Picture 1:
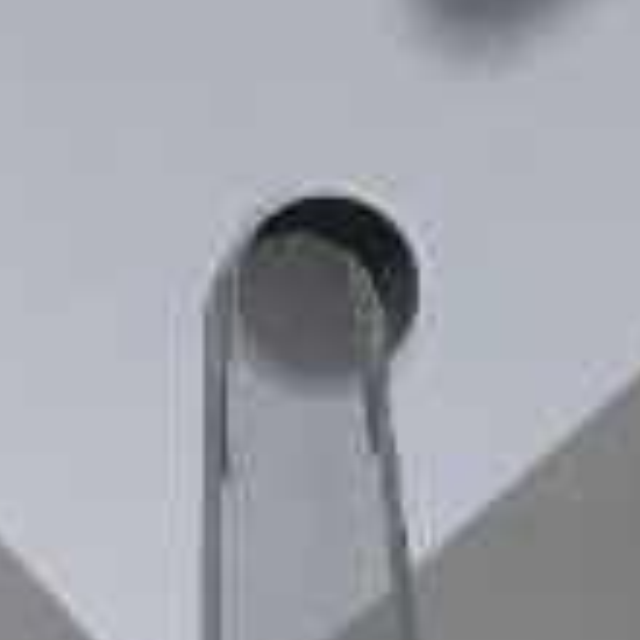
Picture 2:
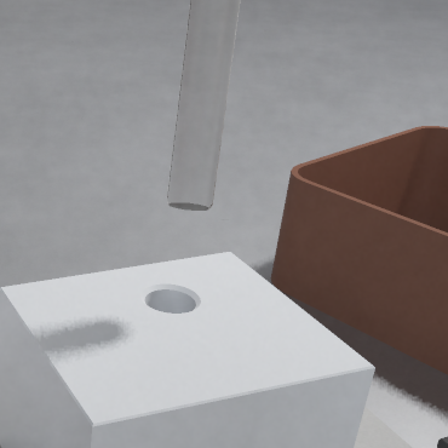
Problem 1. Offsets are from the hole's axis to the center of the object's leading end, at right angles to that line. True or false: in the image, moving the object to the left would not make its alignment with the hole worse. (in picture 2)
True
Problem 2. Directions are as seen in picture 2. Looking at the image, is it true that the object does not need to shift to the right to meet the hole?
Yes
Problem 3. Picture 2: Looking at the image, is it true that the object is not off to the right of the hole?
No
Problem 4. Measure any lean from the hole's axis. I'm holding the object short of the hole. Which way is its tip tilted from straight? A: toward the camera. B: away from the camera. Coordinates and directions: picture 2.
A
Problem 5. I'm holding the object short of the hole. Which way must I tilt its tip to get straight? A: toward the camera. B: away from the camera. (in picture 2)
B
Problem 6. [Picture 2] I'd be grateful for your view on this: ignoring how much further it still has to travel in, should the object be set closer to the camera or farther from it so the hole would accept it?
farther
